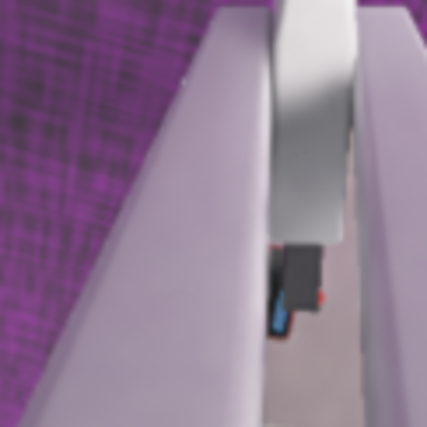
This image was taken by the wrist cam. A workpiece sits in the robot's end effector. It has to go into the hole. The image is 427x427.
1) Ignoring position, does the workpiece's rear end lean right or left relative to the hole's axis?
Right
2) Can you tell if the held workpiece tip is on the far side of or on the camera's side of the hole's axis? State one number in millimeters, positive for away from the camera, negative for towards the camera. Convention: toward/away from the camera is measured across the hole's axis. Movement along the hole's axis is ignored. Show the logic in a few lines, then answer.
Tip at (300, 277), hole at (277, 291)
Gap along the axis ≈ 8.2 mm
Pushed straight in, it lands at (303, 309)
Its miss has a component of 20.3 px towards the camera
Scale that way ≈ 7.13 px/mm
Offset = 20.3 / 7.13 = 2.8 mm
Answer: -2.8
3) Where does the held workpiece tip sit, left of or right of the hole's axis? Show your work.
Tip at (300, 277), hole at (277, 291)
Gap along the axis ≈ 8.2 mm
Pushed straight in, it lands at (303, 309)
Its miss has a component of 23.7 px right
Scale that way ≈ 7.77 px/mm
Offset = 23.7 / 7.77 = 3.1 mm
Answer: Right
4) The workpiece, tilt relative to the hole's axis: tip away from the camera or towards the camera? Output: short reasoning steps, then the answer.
If it were straight, the workpiece would be seen about 29° from end-on
It's seen about 46° from end-on
Its rear end leans 46 - 29 = 17° away from the camera, so its tip points towards the camera
Answer: Towards
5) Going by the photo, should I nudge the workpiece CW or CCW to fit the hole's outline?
Nudge it 11° CW.
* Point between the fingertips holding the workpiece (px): (311, 30)
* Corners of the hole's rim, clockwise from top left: (270, 247), (304, 253), (286, 338), (249, 332)
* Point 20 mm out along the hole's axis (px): (268, 207)
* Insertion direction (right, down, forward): [0.04, 0.71, 0.70]
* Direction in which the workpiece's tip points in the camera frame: [-0.04, 0.88, 0.48]
